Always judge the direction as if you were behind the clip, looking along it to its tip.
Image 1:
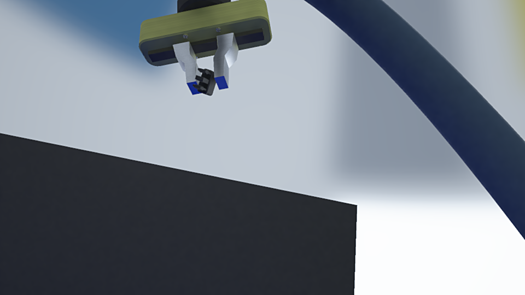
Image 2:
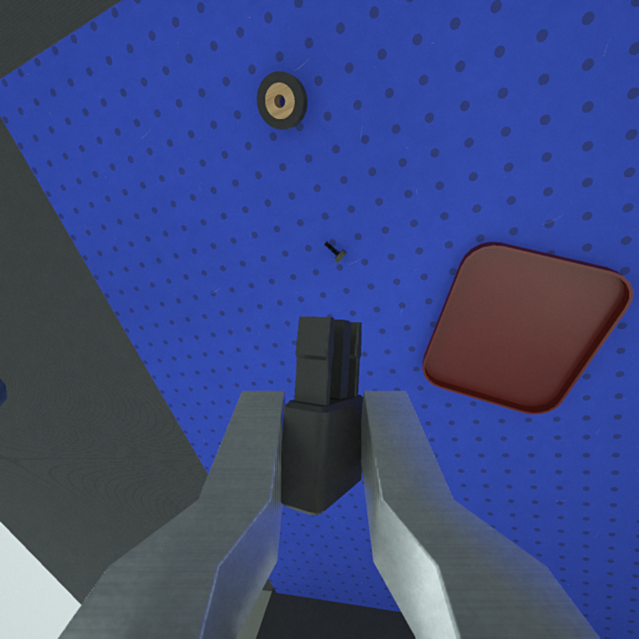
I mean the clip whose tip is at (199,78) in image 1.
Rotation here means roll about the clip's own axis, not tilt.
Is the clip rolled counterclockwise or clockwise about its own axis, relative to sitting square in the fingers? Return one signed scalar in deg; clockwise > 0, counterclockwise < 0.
-28
